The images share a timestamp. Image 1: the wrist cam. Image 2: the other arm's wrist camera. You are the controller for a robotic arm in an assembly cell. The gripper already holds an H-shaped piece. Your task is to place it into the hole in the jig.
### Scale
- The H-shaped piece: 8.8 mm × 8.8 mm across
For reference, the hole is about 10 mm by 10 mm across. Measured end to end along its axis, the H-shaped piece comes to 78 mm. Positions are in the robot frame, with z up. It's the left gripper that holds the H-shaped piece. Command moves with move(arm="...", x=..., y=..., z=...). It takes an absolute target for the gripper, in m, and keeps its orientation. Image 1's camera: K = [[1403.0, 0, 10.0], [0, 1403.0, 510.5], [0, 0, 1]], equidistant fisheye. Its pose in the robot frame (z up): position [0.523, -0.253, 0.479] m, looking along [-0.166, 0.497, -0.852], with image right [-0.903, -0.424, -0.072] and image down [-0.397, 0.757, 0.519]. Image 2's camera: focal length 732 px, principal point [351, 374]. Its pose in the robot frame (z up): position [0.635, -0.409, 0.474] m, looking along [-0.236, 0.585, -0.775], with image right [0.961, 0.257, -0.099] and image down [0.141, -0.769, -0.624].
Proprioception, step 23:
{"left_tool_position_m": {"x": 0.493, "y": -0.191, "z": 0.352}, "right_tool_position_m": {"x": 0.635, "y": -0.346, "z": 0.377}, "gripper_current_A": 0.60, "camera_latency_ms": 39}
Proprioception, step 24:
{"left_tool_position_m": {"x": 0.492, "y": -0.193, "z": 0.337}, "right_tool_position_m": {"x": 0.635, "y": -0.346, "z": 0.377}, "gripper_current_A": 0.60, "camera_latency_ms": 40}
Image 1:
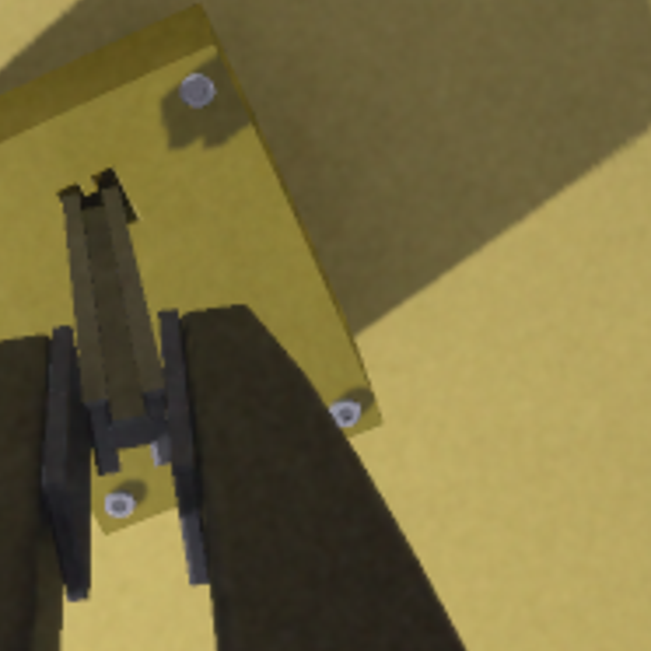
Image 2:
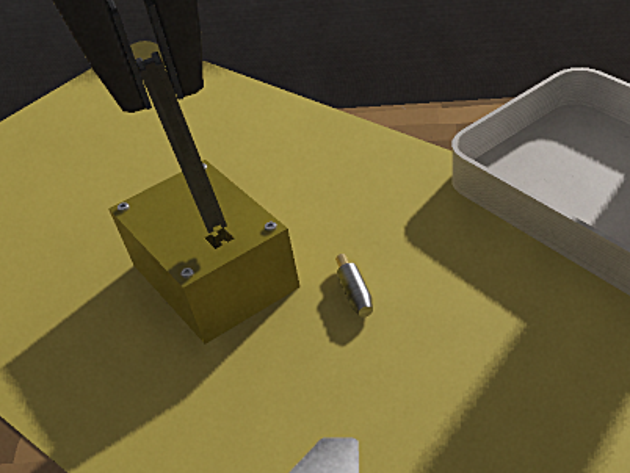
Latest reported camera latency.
40 ms
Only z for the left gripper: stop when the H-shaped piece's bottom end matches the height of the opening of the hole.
move(arm="left", x=0.492, y=-0.193, z=0.329)
